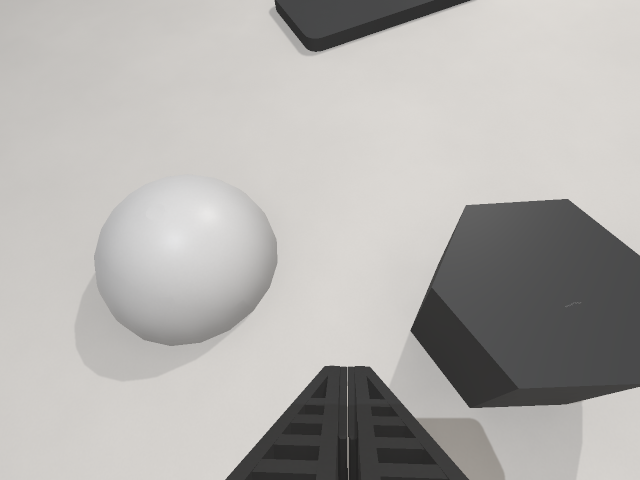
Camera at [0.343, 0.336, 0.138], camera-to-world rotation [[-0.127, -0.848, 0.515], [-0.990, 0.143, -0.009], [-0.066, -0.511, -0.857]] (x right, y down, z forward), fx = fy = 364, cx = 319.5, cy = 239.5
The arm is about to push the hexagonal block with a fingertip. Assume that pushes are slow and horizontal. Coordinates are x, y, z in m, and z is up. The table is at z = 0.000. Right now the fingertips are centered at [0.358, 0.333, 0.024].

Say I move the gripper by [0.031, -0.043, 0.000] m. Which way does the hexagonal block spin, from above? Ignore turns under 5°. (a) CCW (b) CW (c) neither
b
